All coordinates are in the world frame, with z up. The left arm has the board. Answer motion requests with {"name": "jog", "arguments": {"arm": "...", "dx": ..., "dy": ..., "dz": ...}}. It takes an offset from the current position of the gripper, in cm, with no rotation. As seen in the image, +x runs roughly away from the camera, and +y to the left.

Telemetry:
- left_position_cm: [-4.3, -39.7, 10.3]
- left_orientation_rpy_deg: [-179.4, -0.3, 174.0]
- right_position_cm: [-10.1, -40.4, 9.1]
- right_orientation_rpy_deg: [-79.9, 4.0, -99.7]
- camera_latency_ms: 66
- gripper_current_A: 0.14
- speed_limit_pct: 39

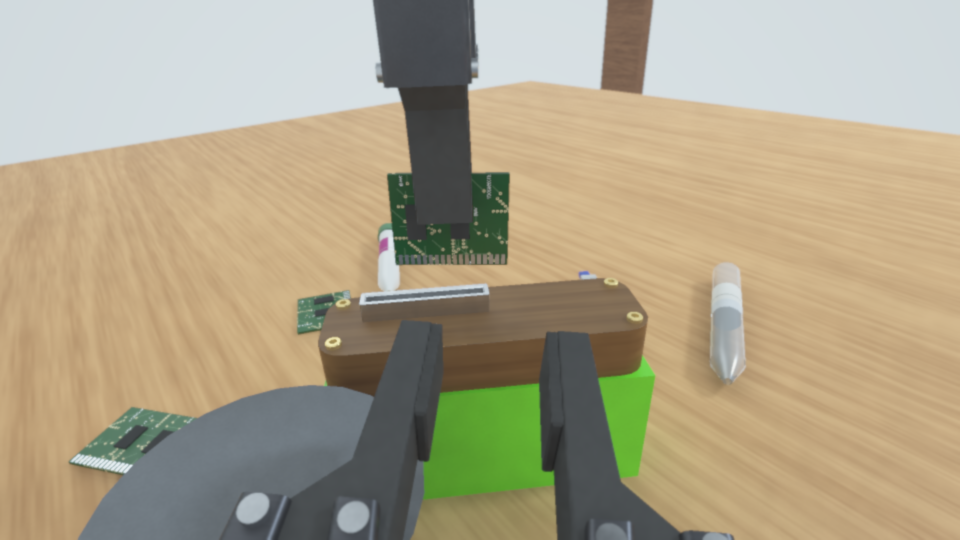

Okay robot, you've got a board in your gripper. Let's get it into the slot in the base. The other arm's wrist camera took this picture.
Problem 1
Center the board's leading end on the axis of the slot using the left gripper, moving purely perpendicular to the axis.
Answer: {"name": "jog", "arguments": {"arm": "left", "dx": -0.3, "dy": 1.0, "dz": 0.0}}
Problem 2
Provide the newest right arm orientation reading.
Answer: [-79.9, 4.0, -99.7]
